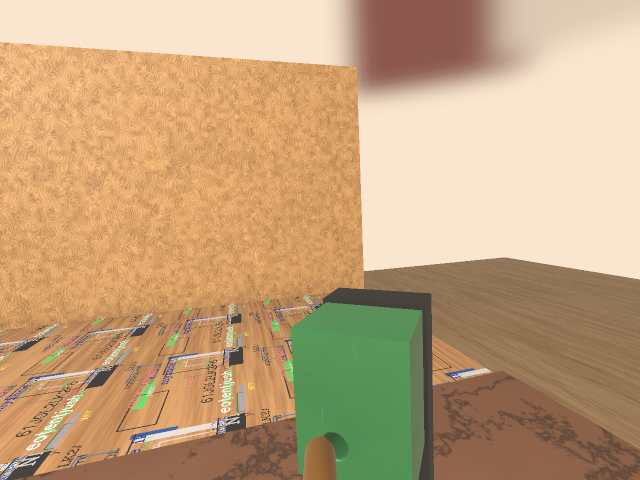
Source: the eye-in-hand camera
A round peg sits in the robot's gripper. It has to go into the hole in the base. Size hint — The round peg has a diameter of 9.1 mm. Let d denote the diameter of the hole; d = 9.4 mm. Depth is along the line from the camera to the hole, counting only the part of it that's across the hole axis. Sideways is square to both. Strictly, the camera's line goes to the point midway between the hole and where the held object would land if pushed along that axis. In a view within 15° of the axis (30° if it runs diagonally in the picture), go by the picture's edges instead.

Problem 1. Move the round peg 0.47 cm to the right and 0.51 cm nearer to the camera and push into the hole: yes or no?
No. That move goes the wrong way. Swing the round peg's back end 18.6 deg to the left and 17.1 deg further from the camera, pivoting on its leading end. Shift the round peg 0.47 cm to the right and 0.51 cm further from the camera. Then push it straight in.
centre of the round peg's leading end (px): [319, 441]
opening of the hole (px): [334, 446]
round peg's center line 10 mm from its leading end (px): [319, 463]
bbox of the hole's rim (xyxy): [322, 433, 348, 460]
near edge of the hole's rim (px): [340, 436]
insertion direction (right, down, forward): [0.41, -0.10, 0.91]
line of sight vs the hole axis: 44.1 deg
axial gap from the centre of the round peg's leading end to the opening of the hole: 0.74 cm
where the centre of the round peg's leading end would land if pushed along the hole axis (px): [329, 426]
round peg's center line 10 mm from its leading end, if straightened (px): [305, 465]
